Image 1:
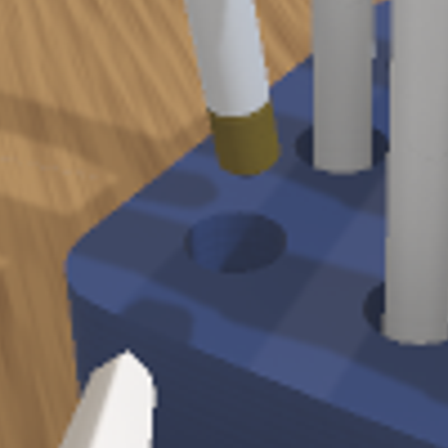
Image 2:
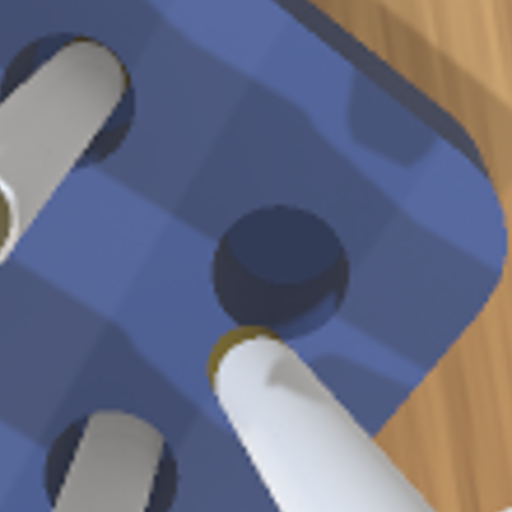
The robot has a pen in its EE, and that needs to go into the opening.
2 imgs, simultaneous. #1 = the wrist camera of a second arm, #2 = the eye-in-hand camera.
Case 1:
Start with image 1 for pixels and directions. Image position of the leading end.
[249, 161]
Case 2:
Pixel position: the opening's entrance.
[235, 241]
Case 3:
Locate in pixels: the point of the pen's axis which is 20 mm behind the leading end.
[224, 31]
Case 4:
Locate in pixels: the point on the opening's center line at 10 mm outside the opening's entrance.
[233, 174]
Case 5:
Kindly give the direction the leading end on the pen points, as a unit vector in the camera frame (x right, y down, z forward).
[0.13, 0.86, 0.49]
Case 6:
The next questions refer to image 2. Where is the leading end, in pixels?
[249, 366]
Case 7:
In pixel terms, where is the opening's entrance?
[280, 273]
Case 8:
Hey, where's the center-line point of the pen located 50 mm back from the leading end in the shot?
[319, 465]
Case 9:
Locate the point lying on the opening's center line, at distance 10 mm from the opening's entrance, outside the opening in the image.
[277, 295]
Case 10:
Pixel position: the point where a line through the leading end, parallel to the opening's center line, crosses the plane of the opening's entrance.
[252, 349]
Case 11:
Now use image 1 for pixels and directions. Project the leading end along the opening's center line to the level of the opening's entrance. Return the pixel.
[251, 206]
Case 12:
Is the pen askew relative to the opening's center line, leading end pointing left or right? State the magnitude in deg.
right, 7°
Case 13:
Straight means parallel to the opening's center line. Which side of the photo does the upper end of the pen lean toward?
The left.
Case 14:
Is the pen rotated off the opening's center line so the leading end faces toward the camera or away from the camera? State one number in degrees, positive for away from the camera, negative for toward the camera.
6
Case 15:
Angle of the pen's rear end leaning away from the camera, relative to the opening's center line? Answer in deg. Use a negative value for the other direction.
-6
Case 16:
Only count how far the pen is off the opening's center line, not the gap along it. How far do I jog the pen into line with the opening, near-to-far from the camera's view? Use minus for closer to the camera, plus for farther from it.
-7.5 mm
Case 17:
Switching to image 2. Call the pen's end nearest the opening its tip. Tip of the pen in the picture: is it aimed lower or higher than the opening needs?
lower
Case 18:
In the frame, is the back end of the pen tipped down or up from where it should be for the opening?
up
